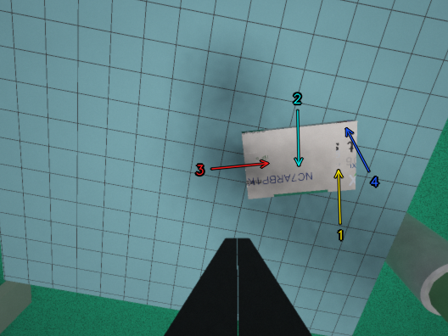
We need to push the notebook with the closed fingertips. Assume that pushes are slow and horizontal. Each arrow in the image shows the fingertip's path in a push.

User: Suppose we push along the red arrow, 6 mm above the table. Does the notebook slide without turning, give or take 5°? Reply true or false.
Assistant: true
